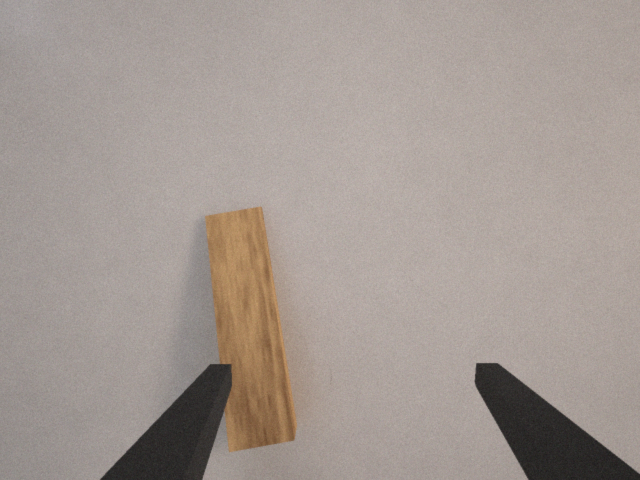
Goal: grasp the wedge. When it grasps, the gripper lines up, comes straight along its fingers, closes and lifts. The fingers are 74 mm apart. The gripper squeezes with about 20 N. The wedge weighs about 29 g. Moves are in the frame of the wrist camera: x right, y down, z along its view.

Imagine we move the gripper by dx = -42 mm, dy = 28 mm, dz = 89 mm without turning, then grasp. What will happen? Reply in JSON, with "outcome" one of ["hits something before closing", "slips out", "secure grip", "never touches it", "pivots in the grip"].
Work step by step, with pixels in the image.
Open fingertips: (180, 377) and (329, 377)
Their height above the table: 9 mm
Way in: clear.
The fingers overlap it by 15 mm from their tips.
Width at the pads: 32 mm
Once gripped, the pads press on it about 10° from head-on.
Weight: about 29 g
Center of mass: (252, 349)
The pads can hold that.
Answer: {"outcome": "secure grip"}
